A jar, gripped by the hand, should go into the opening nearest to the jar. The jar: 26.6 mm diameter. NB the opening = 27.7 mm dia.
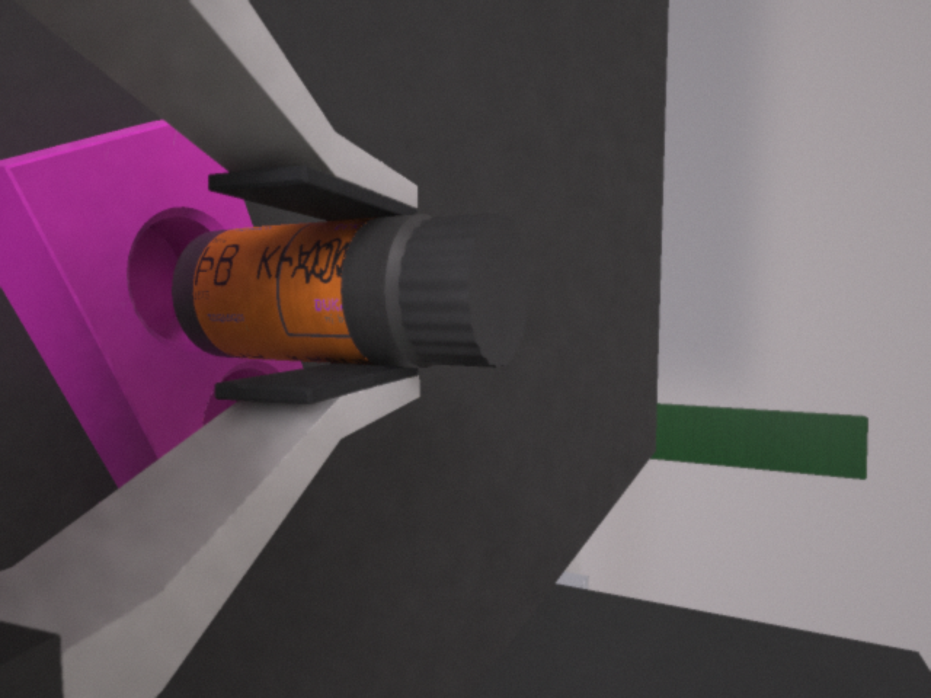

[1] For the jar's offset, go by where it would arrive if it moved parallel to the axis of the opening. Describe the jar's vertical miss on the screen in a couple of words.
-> Too far down
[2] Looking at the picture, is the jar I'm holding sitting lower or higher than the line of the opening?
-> lower
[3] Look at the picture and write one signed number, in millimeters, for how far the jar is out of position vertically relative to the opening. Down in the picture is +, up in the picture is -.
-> +3.1 mm
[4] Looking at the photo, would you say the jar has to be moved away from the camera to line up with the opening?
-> Yes
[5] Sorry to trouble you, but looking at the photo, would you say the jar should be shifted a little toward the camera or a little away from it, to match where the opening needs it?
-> away
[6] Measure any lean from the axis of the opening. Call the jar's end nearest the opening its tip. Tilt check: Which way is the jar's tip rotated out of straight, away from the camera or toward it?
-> The tip is rotated 3° away from the camera.
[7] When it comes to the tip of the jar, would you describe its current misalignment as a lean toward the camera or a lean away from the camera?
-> Away
